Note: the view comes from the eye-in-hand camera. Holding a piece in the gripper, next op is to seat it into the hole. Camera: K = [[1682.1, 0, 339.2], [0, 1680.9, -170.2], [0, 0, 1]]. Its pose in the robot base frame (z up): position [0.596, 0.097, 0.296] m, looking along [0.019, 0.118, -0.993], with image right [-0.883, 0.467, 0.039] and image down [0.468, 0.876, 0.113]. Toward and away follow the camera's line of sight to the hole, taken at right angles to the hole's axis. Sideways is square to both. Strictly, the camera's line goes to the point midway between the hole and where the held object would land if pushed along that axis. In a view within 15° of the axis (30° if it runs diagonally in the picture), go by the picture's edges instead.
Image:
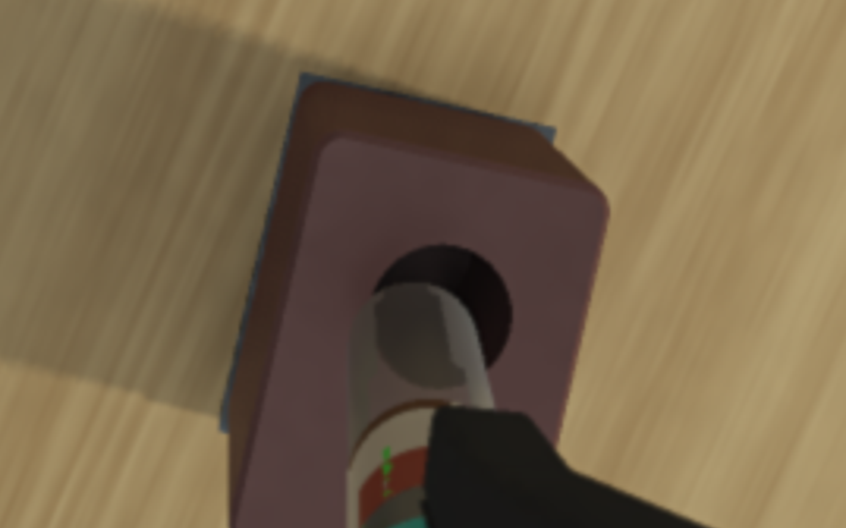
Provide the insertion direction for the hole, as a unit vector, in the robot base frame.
[0.08, 0.09, -0.99]

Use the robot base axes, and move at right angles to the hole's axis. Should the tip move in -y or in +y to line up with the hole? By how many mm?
+y, 3.3 mm

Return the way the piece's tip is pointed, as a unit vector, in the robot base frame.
[0.01, 0.11, -0.99]

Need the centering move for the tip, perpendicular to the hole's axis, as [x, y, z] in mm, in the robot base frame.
[-5.0, 3.3, -0.1]

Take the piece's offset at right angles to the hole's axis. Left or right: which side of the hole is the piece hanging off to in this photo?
left

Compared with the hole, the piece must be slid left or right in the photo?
Right

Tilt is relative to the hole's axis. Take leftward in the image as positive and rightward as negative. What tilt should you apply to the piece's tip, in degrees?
4°

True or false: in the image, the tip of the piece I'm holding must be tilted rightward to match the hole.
False

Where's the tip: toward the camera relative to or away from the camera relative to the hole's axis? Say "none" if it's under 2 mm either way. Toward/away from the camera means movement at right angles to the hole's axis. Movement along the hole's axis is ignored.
Toward

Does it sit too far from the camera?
No.
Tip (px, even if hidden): [412, 344]
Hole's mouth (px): [440, 316]
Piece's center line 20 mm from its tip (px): [418, 394]
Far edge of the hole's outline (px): [467, 383]
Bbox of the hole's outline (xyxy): [368, 244, 512, 388]
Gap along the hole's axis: 15.5 mm
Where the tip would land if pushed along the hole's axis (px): [401, 313]
